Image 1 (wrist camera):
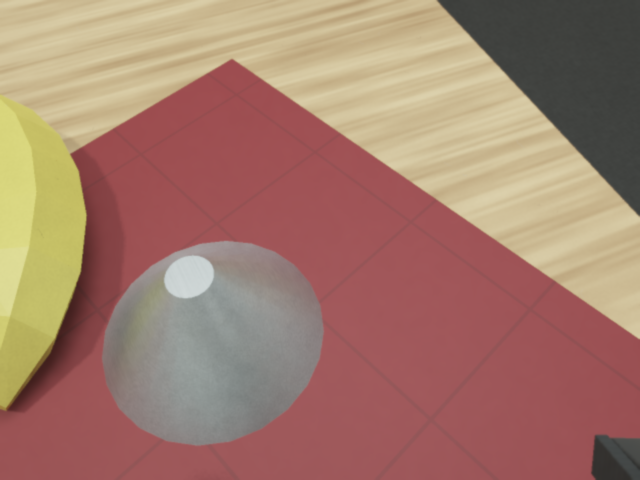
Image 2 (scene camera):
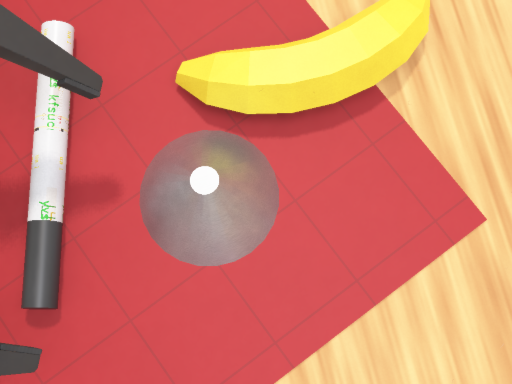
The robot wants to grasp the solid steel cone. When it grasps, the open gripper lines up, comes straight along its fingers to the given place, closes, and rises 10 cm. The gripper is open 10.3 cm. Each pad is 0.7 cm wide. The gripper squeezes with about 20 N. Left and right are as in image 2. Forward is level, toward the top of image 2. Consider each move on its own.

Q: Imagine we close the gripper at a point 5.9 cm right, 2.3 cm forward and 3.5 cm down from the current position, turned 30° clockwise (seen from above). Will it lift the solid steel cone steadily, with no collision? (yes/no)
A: no

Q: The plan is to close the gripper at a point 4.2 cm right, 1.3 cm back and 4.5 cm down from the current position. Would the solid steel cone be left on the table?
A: Yes.
